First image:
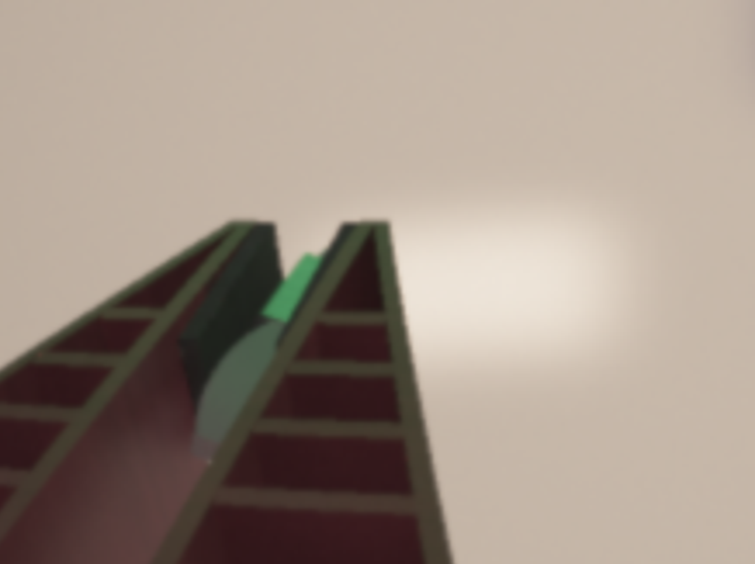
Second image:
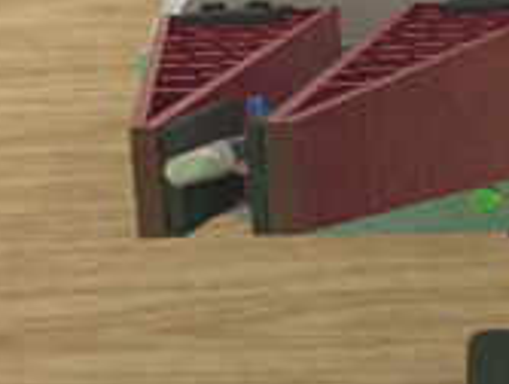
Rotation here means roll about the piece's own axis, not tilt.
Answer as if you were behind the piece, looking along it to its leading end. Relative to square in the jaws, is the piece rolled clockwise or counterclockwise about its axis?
Clockwise

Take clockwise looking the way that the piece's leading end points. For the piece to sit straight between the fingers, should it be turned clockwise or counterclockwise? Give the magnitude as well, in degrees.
Counterclockwise, 19°

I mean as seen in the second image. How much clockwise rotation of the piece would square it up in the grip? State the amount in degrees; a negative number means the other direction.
+19

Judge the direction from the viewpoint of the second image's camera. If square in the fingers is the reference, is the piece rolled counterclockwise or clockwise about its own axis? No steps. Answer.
Counterclockwise
